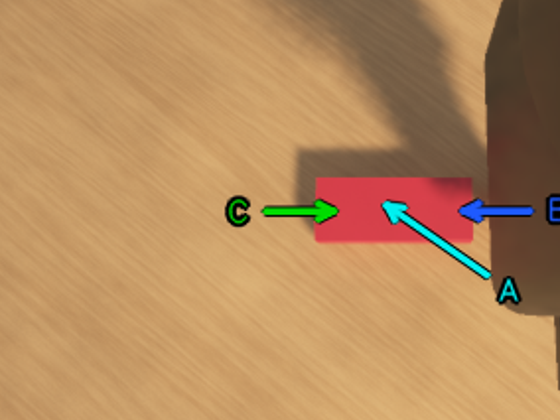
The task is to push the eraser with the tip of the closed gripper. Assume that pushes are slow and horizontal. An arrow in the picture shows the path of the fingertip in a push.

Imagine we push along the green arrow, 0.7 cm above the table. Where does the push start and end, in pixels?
From (265, 211) to (333, 211)

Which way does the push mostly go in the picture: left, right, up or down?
right

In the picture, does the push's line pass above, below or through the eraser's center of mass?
Through it

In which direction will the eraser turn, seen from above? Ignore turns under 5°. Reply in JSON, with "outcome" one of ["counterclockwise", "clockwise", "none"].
{"outcome": "none"}
